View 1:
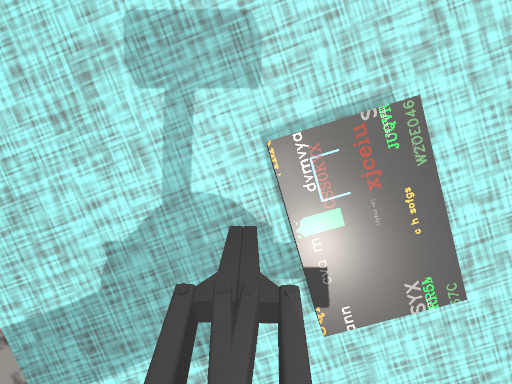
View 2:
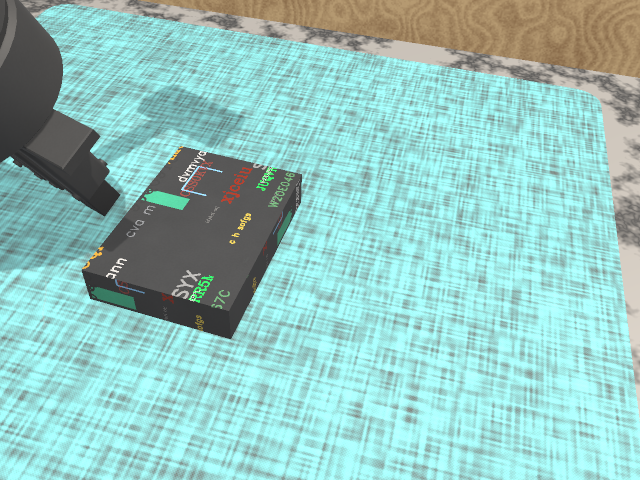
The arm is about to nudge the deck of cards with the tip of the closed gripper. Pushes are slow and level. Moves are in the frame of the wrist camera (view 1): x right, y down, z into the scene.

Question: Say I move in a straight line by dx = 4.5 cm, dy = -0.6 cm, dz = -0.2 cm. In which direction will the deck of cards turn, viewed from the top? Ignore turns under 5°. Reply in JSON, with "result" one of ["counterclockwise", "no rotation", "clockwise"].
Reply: {"result": "no rotation"}

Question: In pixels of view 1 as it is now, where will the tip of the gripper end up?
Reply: (331, 225)

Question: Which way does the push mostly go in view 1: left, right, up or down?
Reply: right

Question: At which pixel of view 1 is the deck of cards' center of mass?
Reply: (361, 218)

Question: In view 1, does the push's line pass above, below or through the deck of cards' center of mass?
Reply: Through it

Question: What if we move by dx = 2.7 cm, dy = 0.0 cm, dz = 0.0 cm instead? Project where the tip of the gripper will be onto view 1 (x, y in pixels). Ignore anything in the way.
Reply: (295, 236)

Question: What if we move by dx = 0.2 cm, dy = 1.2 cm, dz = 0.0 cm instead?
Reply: (246, 258)
